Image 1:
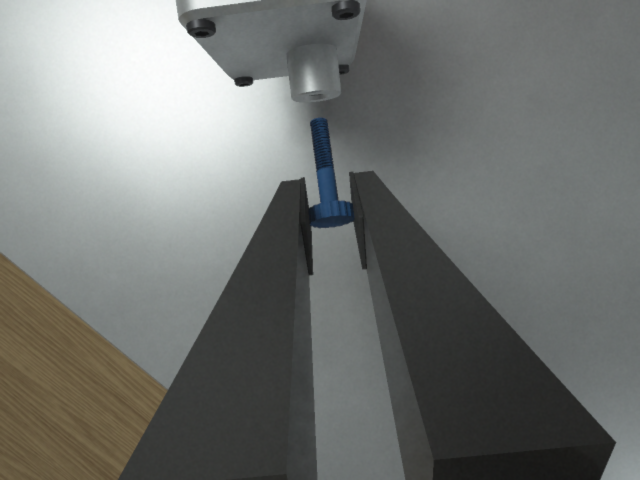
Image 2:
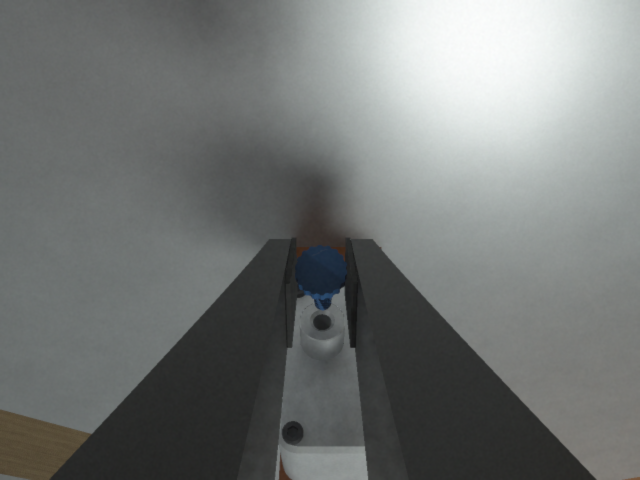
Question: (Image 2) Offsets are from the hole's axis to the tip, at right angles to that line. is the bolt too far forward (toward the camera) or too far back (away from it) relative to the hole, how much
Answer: too far back, 2.7 mm
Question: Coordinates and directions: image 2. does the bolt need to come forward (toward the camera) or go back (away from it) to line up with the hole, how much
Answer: forward, 2.7 mm
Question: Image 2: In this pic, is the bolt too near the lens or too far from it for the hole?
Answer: Too far
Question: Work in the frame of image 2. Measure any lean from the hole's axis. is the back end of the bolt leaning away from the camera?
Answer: no
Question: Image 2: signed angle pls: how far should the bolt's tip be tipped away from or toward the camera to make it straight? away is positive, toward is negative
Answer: -19°
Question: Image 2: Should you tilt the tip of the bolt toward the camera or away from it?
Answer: toward
